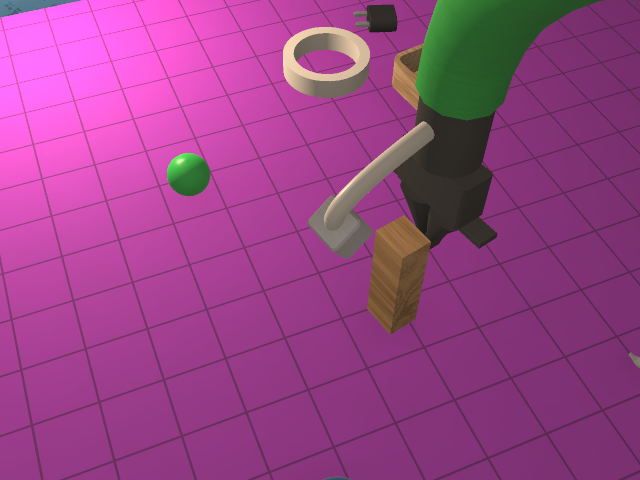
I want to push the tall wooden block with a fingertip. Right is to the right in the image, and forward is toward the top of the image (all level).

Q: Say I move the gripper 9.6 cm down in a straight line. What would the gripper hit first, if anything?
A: The tall wooden block
